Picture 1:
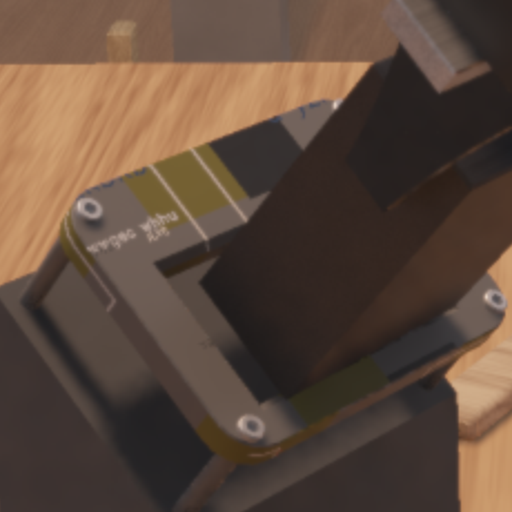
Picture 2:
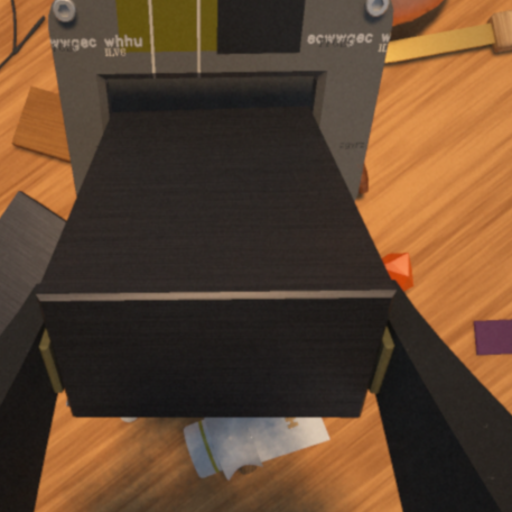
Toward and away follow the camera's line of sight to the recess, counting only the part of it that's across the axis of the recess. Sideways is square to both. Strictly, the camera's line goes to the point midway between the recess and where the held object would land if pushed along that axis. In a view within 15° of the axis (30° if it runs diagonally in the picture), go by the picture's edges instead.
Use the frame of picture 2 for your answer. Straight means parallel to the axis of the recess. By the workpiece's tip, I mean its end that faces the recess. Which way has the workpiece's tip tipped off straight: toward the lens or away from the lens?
Toward the lens, by 1.9°.

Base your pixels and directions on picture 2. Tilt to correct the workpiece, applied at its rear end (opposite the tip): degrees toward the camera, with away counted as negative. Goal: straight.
1.9°

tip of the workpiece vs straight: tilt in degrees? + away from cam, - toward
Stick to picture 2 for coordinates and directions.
-1.9°

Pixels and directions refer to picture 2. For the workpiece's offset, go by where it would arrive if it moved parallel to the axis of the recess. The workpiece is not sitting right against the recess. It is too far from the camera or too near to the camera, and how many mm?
Too far from the camera, by 4.7 mm.
